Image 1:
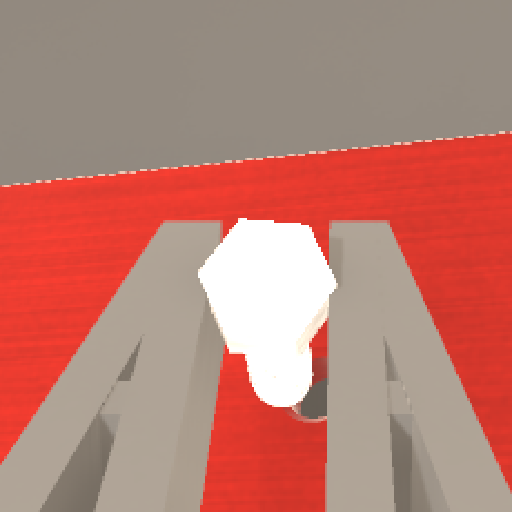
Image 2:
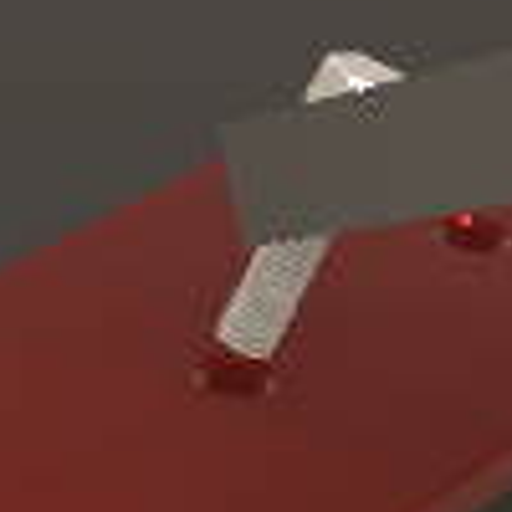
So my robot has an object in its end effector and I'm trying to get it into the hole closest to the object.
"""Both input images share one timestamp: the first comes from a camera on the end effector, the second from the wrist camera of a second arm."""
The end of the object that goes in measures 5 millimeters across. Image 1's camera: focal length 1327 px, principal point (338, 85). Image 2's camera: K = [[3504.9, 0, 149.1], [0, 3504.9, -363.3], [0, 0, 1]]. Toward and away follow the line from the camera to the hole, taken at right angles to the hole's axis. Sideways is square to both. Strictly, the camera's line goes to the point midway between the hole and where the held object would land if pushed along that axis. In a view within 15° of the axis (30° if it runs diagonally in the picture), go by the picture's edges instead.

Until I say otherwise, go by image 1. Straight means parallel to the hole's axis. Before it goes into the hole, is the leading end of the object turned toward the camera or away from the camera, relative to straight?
away

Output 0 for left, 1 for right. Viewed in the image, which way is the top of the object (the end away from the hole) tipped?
1

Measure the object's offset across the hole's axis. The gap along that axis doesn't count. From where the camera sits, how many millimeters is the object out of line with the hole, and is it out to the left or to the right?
2 mm, to the left

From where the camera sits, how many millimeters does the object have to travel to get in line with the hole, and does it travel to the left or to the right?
2 mm, to the right

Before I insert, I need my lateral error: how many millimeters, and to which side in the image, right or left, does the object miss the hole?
2 mm, left
